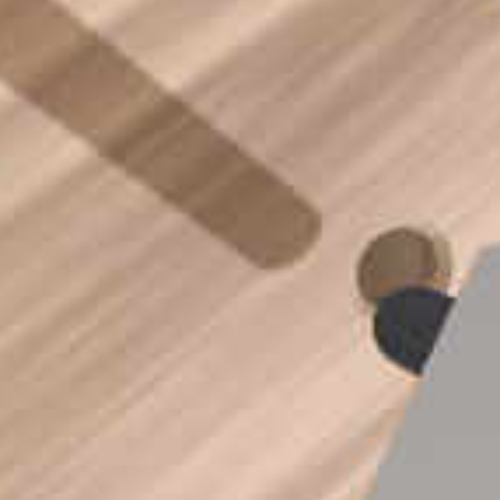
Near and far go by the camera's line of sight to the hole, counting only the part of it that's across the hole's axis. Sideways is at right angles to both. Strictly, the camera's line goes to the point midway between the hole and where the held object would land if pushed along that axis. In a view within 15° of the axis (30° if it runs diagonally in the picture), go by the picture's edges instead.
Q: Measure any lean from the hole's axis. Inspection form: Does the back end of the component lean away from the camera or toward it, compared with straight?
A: The back end leans 15° toward the camera.
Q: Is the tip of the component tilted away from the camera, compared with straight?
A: Yes
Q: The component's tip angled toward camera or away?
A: away
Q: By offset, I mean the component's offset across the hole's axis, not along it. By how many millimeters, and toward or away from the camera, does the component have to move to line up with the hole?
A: 1.4 mm away from the camera.
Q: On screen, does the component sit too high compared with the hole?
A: No
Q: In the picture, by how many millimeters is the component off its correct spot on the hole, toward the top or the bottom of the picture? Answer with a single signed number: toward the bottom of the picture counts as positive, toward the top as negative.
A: +3.3 mm
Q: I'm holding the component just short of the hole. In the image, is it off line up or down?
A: down
